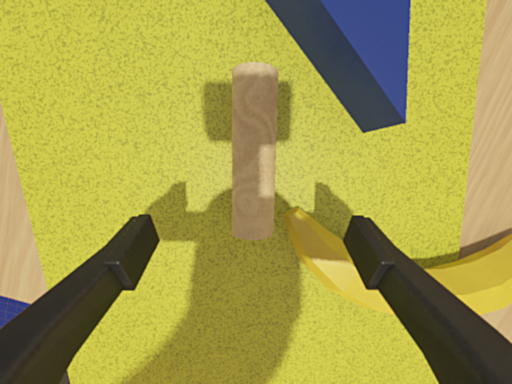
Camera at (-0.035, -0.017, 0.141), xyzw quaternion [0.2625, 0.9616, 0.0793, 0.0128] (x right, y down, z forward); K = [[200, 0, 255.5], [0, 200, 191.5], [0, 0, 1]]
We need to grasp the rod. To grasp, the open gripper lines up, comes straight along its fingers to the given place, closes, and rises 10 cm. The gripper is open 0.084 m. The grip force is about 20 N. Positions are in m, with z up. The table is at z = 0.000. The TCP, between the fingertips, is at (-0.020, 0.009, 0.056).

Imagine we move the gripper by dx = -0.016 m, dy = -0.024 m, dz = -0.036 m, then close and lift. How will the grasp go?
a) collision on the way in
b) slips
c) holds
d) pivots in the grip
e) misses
c

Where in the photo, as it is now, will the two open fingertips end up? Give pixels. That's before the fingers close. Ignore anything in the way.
(182, 160) and (323, 161)

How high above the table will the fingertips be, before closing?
0.020 m
